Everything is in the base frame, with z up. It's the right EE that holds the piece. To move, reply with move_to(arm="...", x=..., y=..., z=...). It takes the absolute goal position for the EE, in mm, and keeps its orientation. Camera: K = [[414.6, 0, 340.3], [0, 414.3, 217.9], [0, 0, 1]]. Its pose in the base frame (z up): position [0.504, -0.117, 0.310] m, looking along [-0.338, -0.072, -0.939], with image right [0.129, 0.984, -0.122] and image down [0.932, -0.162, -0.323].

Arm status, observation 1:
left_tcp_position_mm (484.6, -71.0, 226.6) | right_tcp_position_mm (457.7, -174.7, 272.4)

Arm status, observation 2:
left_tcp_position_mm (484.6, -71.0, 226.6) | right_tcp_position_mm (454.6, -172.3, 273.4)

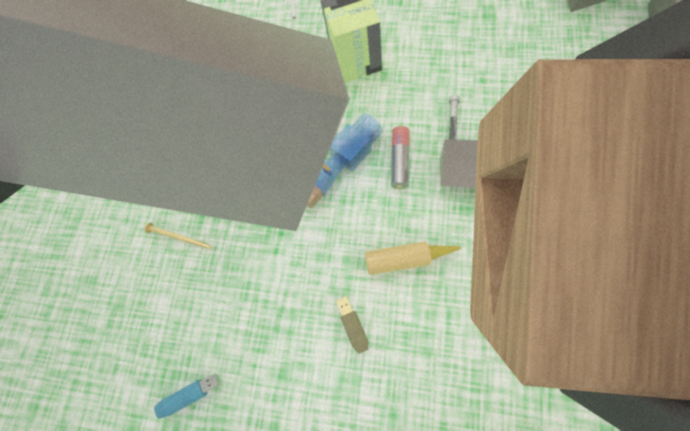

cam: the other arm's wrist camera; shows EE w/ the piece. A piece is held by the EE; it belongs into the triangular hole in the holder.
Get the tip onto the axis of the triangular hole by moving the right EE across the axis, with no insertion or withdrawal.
move_to(arm="right", x=460.0, y=-174.0, z=249.0)
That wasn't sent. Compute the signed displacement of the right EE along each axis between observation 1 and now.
(-3.1, 2.4, 1.0)
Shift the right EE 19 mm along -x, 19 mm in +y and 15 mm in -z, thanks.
move_to(arm="right", x=435.6, y=-153.3, z=258.4)
